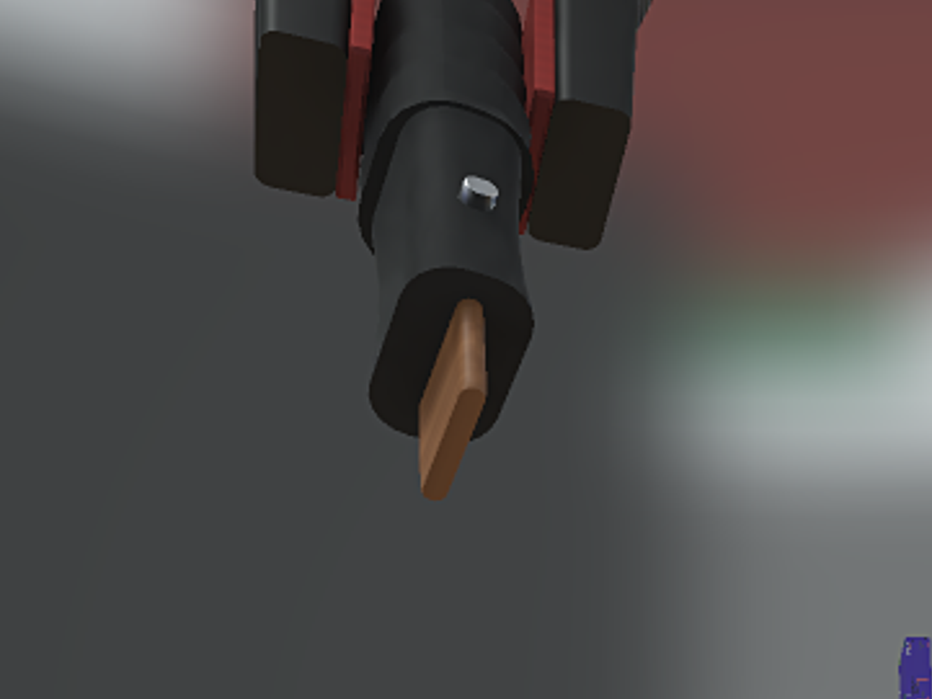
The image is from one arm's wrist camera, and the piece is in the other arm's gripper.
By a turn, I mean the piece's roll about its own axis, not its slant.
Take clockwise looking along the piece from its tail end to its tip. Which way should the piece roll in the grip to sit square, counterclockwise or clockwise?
clockwise
